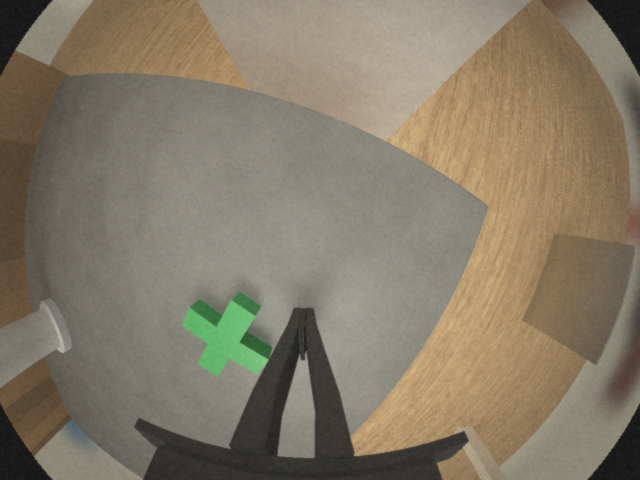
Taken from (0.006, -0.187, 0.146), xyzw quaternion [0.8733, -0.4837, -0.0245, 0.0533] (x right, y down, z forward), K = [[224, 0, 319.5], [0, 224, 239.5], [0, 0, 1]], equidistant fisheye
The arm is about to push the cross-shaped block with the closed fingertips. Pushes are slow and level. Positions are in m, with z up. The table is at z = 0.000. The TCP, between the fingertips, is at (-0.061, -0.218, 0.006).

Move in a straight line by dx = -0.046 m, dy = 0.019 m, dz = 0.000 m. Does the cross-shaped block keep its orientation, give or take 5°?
No

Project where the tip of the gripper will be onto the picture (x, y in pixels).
(252, 351)

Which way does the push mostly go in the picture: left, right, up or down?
left

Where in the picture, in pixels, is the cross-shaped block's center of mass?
(226, 337)
